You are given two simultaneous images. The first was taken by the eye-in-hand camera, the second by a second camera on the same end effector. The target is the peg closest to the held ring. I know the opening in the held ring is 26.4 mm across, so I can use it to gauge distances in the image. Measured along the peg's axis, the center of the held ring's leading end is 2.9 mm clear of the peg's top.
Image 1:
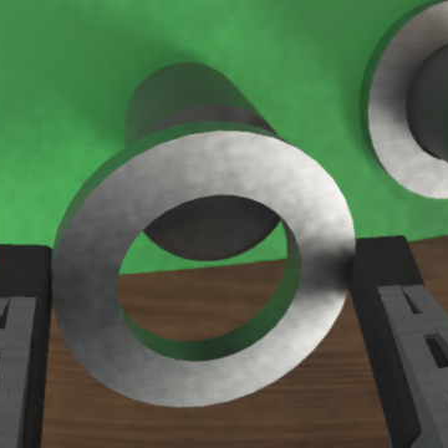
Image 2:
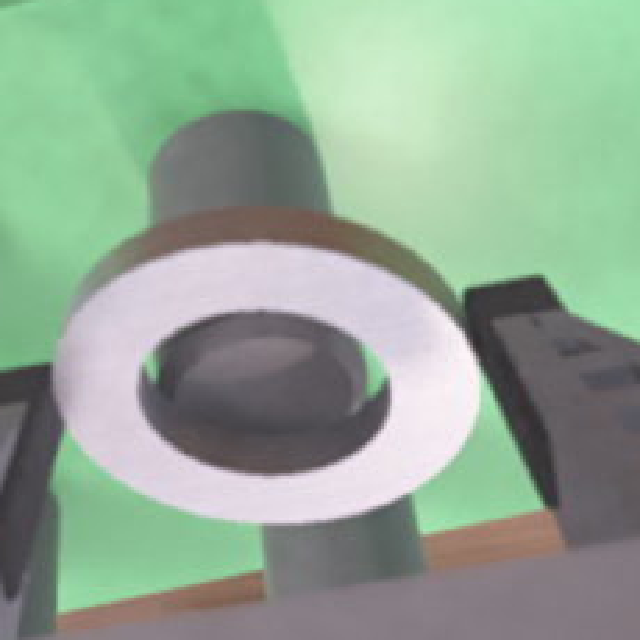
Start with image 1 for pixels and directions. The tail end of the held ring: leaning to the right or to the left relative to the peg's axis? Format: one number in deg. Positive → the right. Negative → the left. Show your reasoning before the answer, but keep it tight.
Leading end at (202, 265)
10 mm back along its center line: (220, 298)
If it were straight, that would be at (211, 299)
The difference has a component of 9.1 px to the right
At about 7.61 px/mm, that's 9.1 / 7.61 = 1.2 mm
Its tail end leans asin(1.2 / 10) = 7° that way, so its leading end points to the left
Final answer: 7
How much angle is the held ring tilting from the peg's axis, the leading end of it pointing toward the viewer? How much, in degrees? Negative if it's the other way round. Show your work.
If it were straight, the held ring would be seen about 28° from end-on
It's seen about 31° from end-on
Its tail end leans 31 - 28 = 3° away from the viewer, so its leading end points toward the viewer
Final answer: 3
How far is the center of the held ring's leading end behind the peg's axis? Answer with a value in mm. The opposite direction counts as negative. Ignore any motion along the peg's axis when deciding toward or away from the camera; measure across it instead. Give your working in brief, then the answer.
Image 1: leading end at (202, 265), peg at (213, 191)
Image 2: leading end at (265, 356), peg at (263, 401)
Let g be the gap along the axis, d the offset away from image 1's camera, and s the offset to the right in image 1
s ≈ -4.9 mm
In image 1 it looks 9.5 mm out along the axis: 0.37 g + 0.93 d + 0.06 s = 9.5
In image 2 it looks -4.6 mm out along the axis: 0.77 g - 0.59 d + 0.25 s = -4.6
Solving: g = 2.8 mm, d = 9.4 mm
Final answer: 9.4
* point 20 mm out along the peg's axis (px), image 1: (237, 250)
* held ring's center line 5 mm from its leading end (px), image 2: (264, 393)
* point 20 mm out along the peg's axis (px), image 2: (283, 556)
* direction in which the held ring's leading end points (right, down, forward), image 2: [0.06, -0.61, 0.79]
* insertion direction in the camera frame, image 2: [-0.07, -0.59, 0.80]
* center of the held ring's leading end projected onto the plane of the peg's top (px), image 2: (262, 336)
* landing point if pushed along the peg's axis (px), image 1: (199, 256)
